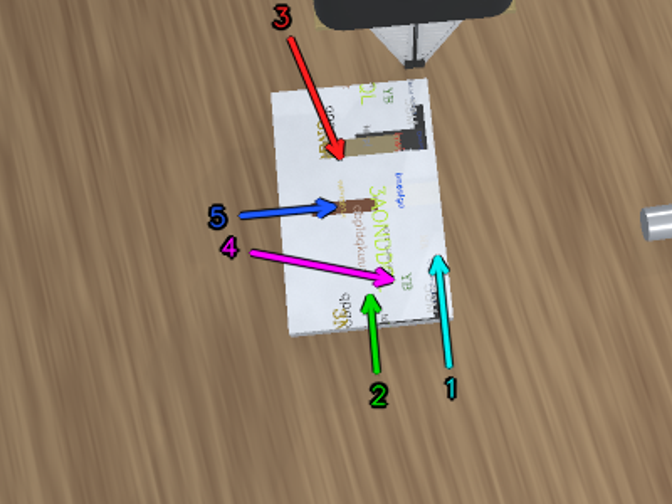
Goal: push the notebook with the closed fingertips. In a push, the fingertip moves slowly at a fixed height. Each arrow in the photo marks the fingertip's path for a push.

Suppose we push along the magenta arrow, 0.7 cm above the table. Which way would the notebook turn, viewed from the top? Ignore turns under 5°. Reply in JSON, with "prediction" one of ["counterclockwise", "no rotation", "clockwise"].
{"prediction": "counterclockwise"}
